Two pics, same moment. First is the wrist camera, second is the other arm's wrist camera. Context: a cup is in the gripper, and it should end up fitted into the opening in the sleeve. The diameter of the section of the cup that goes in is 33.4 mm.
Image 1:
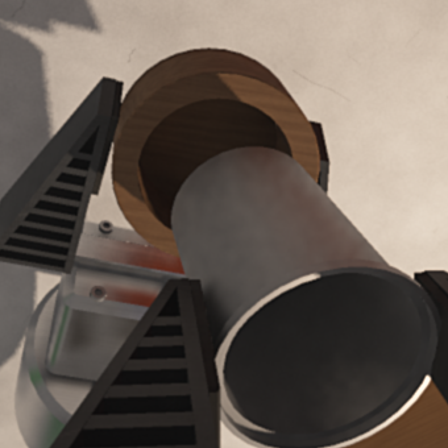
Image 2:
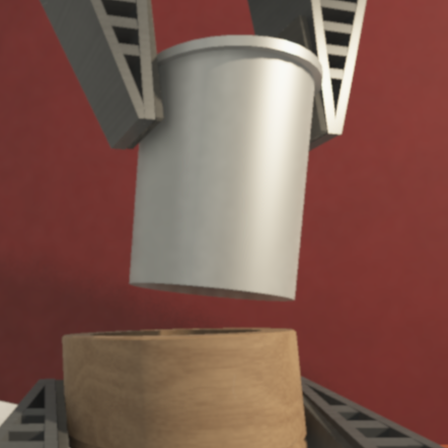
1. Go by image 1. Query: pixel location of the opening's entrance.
(215, 172)

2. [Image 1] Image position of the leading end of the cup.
(243, 213)

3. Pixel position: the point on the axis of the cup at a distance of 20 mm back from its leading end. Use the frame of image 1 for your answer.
(272, 265)

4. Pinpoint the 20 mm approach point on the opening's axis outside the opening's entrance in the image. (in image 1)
(226, 212)

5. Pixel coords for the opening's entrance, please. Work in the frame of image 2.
(172, 332)

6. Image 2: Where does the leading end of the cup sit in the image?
(207, 292)

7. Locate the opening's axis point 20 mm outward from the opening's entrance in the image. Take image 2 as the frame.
(166, 243)

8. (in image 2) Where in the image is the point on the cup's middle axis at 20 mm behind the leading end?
(215, 201)

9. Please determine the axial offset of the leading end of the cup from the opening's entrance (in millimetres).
8.4

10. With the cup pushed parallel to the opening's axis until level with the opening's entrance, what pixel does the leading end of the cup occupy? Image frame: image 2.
(210, 331)

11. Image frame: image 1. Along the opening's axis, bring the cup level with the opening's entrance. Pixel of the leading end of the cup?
(238, 196)

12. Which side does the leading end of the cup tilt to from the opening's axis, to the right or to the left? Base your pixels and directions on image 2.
left

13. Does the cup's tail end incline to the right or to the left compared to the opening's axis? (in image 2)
right

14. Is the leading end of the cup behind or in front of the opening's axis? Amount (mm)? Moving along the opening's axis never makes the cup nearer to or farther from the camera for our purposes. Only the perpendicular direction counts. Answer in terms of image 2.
2.7 mm in front

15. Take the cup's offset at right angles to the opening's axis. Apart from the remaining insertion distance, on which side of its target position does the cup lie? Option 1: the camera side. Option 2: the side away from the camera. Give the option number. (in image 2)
1

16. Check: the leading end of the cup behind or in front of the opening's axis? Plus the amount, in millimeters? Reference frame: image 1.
7.7 mm behind

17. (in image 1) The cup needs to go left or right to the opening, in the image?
Left

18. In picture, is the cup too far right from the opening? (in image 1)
Yes
